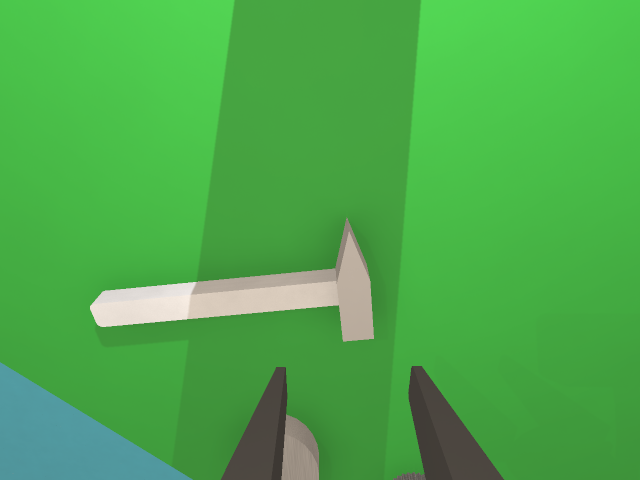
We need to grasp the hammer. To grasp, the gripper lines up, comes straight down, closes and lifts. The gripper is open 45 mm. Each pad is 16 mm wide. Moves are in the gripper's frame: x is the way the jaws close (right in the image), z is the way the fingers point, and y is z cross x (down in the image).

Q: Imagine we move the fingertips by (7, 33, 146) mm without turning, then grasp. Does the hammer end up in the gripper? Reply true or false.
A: true

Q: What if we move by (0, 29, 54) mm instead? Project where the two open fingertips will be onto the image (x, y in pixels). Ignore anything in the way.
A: (296, 343) and (383, 343)

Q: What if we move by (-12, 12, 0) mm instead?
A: (257, 404) and (375, 403)

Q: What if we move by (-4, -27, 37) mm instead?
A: (281, 265) and (388, 265)

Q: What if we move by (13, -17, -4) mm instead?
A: (321, 351) and (454, 350)
